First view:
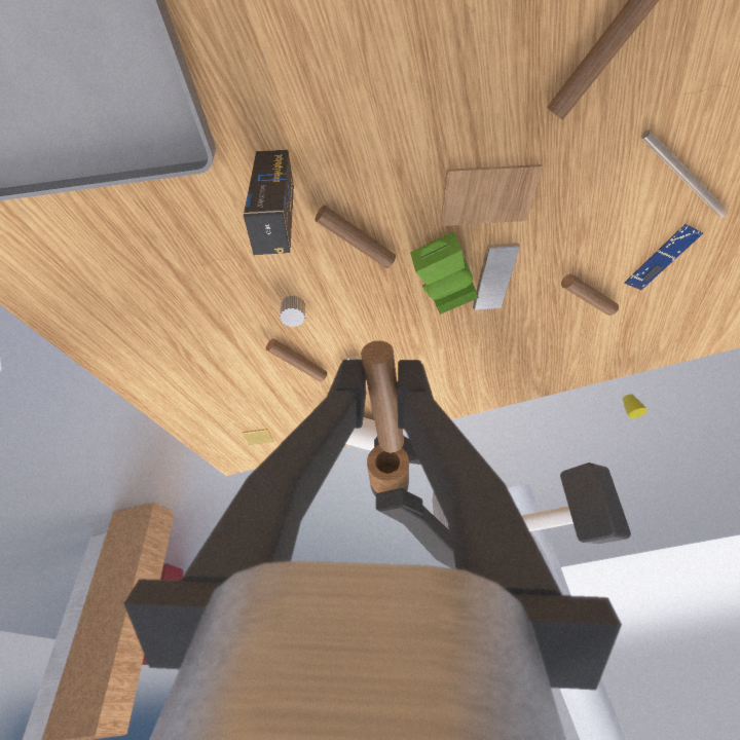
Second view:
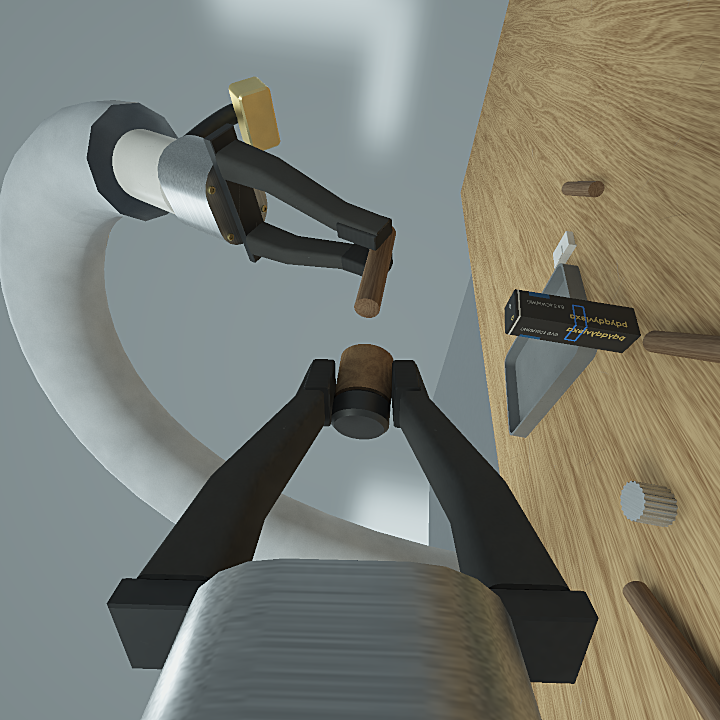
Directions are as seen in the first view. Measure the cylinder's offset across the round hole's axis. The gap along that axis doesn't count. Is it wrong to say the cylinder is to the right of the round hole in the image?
No
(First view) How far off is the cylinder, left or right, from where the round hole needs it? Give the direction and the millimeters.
2.7 mm right
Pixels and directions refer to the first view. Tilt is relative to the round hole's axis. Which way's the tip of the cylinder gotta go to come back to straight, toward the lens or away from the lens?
Away
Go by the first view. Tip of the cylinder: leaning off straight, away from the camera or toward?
Toward
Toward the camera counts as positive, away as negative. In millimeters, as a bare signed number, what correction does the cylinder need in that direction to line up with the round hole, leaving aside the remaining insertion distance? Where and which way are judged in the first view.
-3.1
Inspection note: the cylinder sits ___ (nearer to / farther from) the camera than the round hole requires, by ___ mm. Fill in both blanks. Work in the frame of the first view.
Nearer to, 3.1 mm
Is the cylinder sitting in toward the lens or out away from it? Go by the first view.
in
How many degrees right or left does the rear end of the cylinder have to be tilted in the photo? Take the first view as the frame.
3° right.
